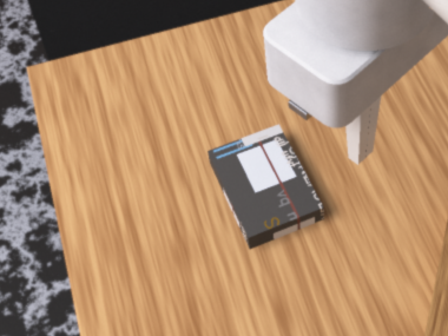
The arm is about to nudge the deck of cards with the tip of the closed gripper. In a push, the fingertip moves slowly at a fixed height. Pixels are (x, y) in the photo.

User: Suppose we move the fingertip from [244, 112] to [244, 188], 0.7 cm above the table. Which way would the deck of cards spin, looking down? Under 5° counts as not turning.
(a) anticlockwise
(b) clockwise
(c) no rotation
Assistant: a
